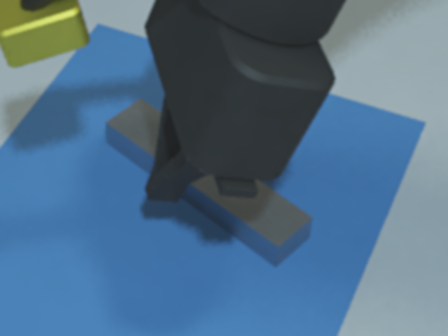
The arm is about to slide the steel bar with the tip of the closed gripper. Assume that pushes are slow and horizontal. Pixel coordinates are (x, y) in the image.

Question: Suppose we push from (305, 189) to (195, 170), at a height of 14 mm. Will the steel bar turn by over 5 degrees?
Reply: Yes
